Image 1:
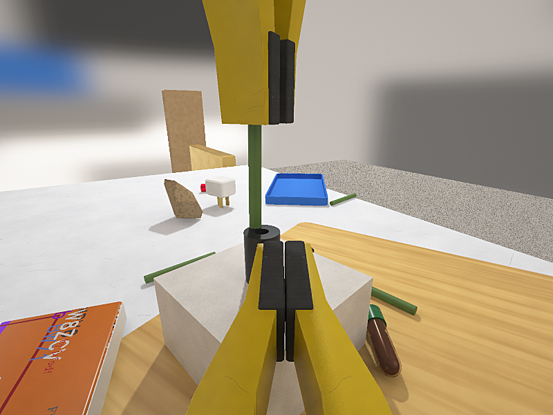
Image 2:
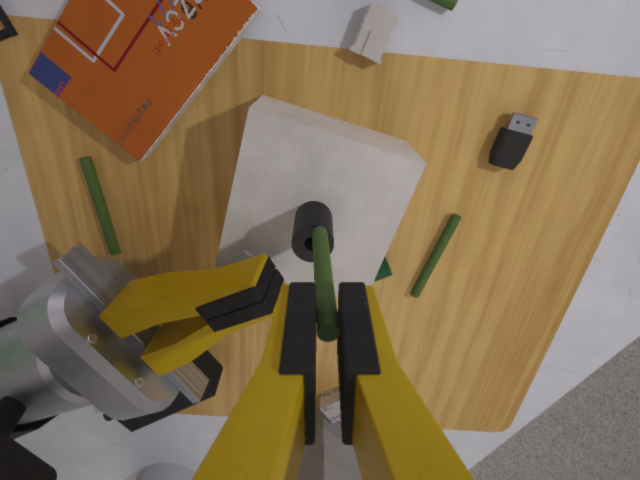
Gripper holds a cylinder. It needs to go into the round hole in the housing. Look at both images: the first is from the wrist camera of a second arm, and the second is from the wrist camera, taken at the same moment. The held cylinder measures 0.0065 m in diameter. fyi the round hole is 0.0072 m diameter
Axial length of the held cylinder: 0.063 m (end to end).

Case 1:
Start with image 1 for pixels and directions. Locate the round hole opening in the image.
[261, 231]
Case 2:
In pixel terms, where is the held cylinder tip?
[255, 226]
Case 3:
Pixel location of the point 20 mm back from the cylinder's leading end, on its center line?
[255, 189]
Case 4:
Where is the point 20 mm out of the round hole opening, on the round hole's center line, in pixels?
[260, 193]
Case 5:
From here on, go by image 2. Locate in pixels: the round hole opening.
[312, 244]
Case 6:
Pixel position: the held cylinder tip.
[319, 232]
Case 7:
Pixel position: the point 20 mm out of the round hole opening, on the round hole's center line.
[311, 268]
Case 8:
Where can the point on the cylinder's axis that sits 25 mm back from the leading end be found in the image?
[322, 263]
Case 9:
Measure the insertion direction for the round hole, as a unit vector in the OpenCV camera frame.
[0.00, -0.46, 0.89]
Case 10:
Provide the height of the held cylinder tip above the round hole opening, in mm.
0.5
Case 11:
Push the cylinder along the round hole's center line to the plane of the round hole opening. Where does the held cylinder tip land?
[319, 232]
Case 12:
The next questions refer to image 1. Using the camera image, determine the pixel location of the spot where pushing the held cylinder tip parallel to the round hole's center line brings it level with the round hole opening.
[255, 227]
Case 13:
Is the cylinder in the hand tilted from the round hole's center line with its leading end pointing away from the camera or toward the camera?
toward
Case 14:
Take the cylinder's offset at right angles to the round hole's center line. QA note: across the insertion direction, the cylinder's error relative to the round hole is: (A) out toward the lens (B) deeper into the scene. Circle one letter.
B
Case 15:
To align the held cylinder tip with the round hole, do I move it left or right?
right
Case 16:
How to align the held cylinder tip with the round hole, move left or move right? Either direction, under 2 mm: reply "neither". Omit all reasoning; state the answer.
right
